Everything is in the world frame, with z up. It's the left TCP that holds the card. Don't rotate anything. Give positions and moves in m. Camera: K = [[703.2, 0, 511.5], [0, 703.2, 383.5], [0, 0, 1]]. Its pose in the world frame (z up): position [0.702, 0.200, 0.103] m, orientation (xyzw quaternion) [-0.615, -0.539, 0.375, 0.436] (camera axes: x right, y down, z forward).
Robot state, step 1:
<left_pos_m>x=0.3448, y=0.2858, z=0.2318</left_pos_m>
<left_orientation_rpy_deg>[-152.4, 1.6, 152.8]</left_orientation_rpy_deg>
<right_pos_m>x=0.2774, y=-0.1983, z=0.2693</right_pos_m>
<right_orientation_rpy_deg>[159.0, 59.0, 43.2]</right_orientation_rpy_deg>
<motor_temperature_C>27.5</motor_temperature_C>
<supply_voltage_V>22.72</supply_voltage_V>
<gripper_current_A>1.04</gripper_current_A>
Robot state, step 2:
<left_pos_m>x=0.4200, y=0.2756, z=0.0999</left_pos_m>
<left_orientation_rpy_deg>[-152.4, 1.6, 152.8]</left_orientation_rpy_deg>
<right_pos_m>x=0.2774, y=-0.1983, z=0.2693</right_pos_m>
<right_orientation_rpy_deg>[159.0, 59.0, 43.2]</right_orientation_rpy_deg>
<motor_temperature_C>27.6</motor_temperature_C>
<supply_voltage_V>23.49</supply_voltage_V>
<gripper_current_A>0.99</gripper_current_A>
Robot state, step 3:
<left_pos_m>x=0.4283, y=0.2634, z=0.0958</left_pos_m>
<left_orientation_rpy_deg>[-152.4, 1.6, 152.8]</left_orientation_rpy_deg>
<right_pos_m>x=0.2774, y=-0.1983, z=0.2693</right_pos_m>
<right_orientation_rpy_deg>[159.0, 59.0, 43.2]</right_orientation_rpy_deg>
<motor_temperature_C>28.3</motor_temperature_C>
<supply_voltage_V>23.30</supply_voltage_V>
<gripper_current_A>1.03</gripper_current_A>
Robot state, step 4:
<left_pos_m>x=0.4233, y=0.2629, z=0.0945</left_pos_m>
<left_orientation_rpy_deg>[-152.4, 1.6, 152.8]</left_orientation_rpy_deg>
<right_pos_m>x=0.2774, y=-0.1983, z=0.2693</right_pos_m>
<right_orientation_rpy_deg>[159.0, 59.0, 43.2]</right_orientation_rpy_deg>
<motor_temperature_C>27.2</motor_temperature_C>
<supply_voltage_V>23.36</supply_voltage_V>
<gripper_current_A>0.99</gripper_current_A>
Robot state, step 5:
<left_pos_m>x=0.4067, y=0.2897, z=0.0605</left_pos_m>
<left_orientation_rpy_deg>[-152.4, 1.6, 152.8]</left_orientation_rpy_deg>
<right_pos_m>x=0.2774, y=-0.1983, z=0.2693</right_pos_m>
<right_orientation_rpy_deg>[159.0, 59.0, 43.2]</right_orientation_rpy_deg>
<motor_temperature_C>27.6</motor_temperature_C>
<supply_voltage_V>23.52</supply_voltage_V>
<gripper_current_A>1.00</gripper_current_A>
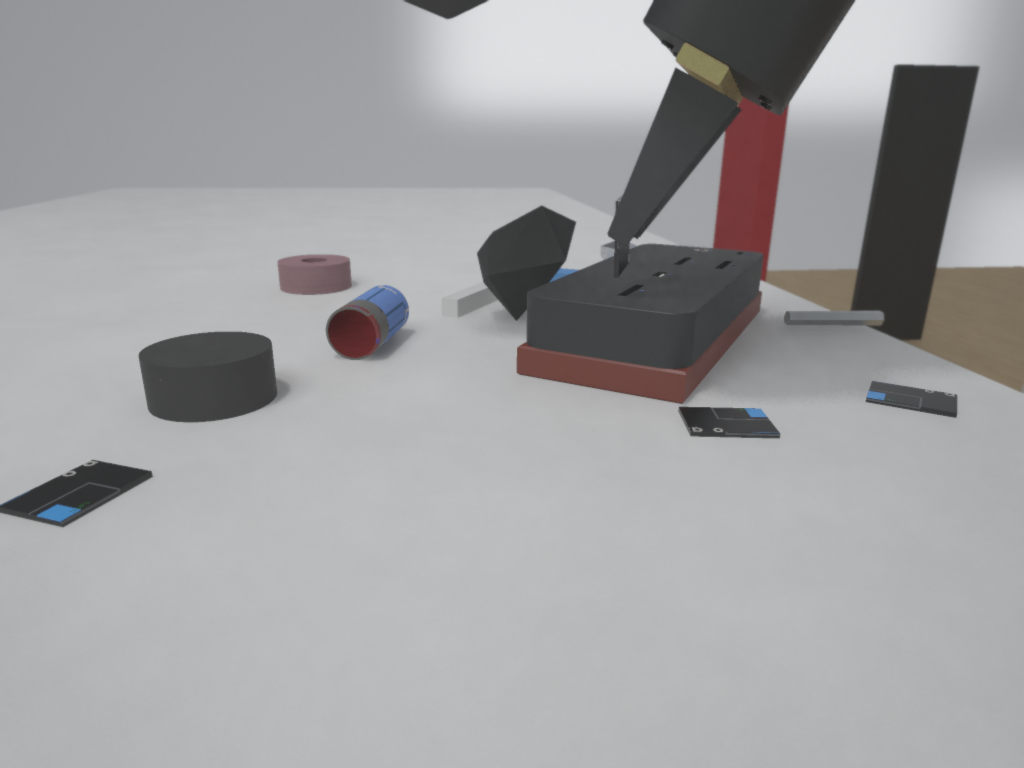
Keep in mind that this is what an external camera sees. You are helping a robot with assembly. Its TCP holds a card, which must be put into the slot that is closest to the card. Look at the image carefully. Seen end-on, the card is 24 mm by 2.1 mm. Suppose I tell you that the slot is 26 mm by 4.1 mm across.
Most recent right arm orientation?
[159.0, 59.0, 43.2]
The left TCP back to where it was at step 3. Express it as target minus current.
x=0.0216, y=-0.0263, z=0.0353
